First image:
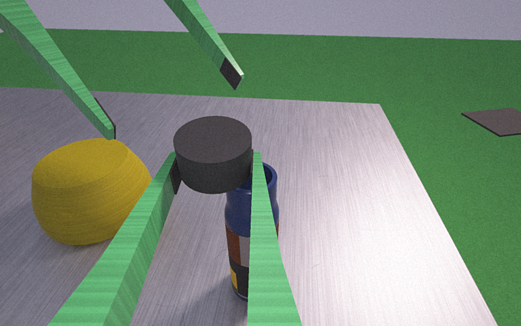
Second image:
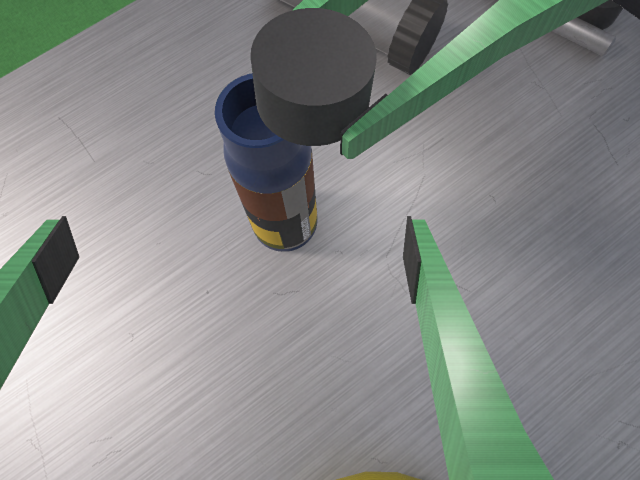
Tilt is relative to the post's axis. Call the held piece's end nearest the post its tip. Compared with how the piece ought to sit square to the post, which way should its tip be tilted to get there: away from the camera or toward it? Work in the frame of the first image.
Toward it

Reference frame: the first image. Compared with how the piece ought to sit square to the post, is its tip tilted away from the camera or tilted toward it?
Away from the camera

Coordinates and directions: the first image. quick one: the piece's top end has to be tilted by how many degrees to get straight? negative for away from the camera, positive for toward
-6°

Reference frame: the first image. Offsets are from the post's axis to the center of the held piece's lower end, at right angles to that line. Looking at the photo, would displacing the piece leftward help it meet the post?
No

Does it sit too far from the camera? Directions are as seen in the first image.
No.
